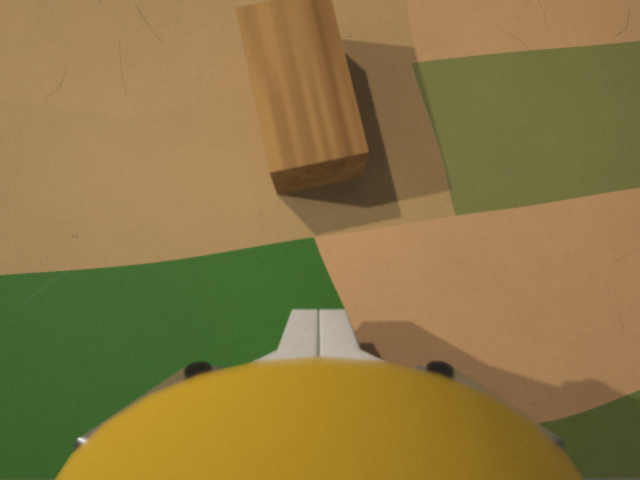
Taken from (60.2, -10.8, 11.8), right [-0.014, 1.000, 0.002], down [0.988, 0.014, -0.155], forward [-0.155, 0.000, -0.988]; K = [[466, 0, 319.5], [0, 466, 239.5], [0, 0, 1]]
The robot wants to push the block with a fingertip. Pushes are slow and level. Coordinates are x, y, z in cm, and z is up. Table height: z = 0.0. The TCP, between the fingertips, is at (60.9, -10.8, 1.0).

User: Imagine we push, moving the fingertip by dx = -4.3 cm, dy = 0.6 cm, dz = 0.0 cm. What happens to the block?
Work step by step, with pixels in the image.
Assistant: The push goes from (319, 342) to (344, 159).
In the image, it goes mostly up.
The center of mass is at (301, 97).
The push's line passes right of the center of mass.
Pushing up, right of the center of mass, turns it counterclockwise.
Answer: It slides, and turns counterclockwise by about 10° (seen from above).

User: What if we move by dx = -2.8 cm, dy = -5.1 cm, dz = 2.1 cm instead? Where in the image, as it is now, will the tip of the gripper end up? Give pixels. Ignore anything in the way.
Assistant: (58, 197)

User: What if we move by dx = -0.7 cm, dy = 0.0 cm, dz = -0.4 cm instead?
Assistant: (319, 310)
